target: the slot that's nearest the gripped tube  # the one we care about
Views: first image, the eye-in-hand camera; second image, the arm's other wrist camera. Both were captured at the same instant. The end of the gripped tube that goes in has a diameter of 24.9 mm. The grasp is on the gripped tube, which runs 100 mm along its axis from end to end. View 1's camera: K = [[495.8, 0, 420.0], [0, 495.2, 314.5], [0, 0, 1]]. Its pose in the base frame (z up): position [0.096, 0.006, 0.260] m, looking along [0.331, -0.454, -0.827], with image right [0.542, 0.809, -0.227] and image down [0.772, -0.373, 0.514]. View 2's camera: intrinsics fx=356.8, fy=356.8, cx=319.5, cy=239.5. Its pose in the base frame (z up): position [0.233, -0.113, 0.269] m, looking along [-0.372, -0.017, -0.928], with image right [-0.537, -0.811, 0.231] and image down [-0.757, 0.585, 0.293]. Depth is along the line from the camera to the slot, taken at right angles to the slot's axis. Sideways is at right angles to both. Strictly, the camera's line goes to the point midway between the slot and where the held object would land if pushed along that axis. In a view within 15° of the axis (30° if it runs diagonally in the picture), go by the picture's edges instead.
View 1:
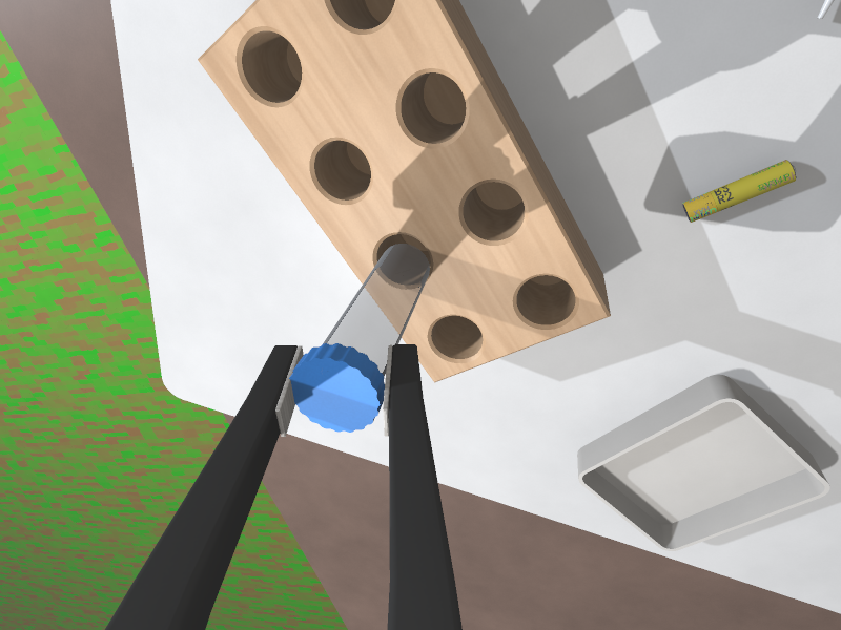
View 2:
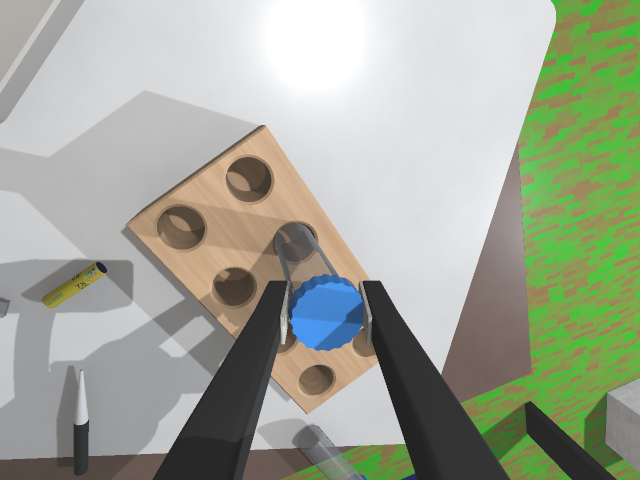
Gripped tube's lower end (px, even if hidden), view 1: (405, 266)
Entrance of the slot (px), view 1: (402, 261)
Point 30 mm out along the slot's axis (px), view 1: (385, 290)
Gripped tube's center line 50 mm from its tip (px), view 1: (377, 317)
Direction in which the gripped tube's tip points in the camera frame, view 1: [0.21, -0.51, 0.84]
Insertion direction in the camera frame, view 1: [0.23, -0.51, 0.83]
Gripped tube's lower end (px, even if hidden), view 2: (293, 240)
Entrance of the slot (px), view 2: (295, 243)
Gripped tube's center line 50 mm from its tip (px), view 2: (306, 269)
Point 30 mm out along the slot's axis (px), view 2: (304, 258)
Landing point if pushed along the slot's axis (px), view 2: (293, 240)
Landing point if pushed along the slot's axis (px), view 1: (405, 265)
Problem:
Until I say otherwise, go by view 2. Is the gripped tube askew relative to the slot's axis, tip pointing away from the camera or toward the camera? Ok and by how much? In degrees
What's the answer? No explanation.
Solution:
0°
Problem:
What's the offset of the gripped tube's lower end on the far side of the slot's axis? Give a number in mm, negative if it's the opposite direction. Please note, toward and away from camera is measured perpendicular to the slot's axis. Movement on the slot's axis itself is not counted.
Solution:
-2.5
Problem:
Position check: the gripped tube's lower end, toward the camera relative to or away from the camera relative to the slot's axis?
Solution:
Toward
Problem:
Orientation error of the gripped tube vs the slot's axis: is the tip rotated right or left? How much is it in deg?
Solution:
Right, 1°
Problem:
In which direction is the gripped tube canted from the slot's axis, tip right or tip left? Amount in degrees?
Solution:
Right, 1°
